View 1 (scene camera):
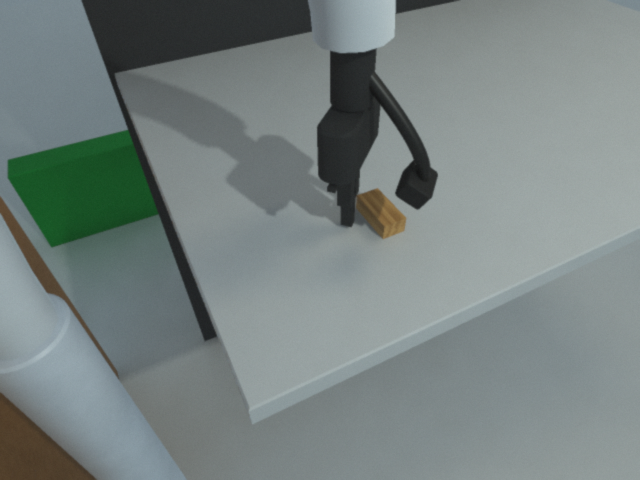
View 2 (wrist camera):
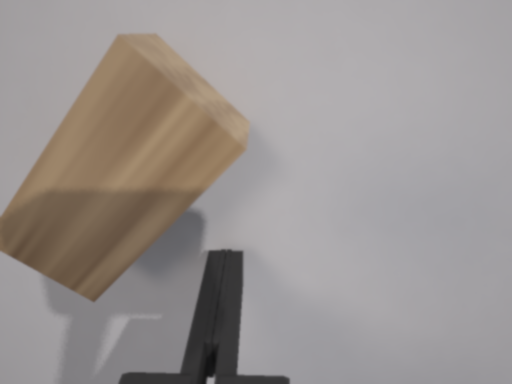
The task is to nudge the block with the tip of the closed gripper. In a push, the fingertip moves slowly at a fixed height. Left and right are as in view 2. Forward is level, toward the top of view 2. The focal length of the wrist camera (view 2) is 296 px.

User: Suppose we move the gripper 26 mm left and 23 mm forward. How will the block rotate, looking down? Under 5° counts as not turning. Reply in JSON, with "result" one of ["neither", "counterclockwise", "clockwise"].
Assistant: {"result": "clockwise"}

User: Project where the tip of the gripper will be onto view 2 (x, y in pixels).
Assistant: (132, 202)

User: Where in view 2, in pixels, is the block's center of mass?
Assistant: (122, 179)
